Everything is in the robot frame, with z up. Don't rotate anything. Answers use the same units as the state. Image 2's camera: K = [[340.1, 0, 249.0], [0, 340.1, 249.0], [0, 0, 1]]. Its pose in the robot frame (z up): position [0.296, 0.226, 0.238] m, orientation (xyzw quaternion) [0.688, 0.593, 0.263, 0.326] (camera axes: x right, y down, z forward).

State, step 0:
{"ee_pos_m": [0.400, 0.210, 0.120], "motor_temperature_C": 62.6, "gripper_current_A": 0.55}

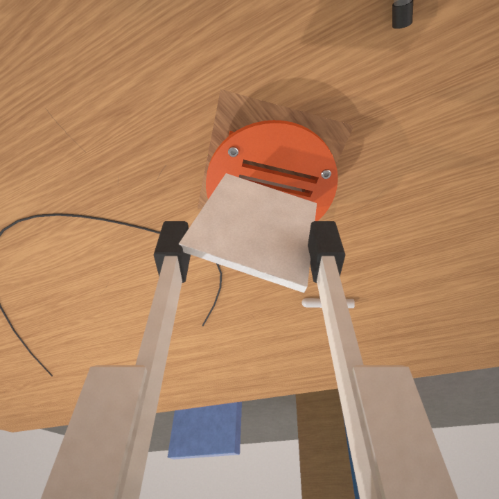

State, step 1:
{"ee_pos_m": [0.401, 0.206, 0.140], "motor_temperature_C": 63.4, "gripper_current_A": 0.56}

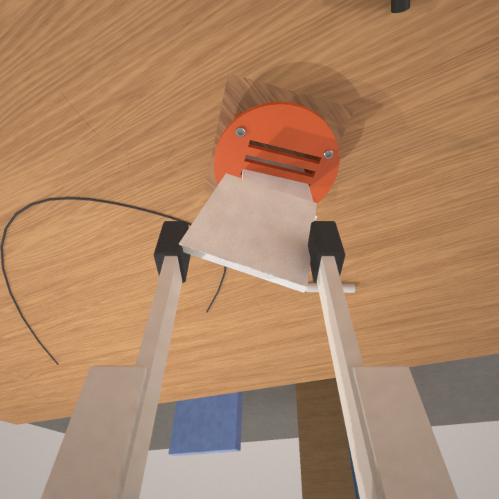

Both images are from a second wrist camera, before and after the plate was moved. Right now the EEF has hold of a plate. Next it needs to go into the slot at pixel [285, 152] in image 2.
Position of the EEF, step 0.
[0.400, 0.210, 0.120]
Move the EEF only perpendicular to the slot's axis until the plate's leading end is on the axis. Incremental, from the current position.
[0.011, 0.013, 0.001]
